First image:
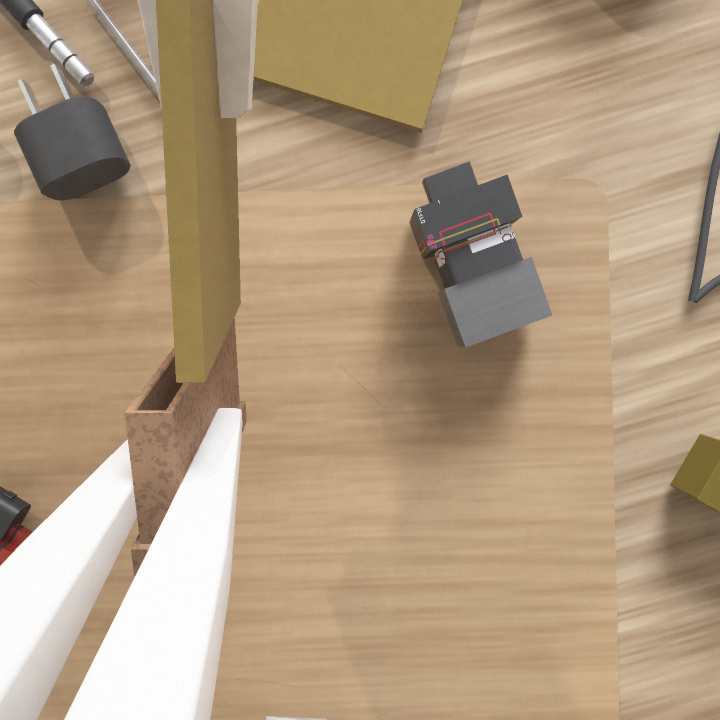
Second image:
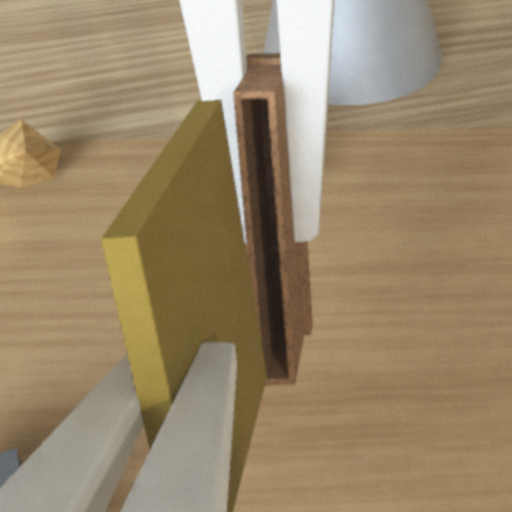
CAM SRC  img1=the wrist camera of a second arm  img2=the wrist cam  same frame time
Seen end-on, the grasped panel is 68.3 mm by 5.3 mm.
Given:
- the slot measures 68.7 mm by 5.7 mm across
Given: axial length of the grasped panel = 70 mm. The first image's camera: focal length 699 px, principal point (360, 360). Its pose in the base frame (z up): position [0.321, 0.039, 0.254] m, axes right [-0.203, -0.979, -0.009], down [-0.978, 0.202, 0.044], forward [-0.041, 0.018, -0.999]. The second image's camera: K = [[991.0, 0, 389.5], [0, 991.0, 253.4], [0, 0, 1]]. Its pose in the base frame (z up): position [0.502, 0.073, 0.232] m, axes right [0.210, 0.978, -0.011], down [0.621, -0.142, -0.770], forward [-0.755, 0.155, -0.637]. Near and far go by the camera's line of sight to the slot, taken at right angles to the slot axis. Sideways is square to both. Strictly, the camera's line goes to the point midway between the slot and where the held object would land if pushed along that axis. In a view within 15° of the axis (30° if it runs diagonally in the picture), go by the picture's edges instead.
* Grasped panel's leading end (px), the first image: (215, 335)
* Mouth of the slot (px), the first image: (190, 350)
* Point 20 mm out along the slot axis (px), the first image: (183, 267)
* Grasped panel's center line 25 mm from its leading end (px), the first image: (211, 226)
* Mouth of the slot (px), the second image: (265, 247)
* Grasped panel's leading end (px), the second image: (234, 247)
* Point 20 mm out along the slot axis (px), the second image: (254, 282)
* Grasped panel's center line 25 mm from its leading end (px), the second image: (213, 300)
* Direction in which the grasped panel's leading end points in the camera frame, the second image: [0.02, -0.43, 0.90]
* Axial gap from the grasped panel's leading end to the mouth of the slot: 4.3 mm
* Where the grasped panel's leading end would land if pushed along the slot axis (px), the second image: (237, 240)
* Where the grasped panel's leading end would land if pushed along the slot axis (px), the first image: (216, 353)

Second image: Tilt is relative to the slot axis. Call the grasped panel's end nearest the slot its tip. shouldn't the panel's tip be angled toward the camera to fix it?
no

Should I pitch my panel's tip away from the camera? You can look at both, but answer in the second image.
Yes.

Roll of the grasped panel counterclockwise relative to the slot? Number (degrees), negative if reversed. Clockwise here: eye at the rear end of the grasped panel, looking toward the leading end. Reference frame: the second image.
3.4

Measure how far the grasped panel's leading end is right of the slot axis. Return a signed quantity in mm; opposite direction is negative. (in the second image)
-6.6

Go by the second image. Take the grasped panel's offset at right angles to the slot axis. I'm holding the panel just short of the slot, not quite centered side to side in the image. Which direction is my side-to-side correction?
Rightward.

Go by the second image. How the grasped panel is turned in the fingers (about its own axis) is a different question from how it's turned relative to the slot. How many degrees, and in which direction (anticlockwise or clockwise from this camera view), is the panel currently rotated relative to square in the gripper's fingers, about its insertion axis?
3.4°, anticlockwise

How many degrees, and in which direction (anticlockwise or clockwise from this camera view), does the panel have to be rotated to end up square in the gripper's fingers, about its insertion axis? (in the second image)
3.4°, clockwise

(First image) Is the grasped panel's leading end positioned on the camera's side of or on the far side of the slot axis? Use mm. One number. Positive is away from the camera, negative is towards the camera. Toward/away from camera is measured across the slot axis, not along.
-3.2

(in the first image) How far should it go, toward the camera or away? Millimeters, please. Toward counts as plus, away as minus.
-3.2 mm
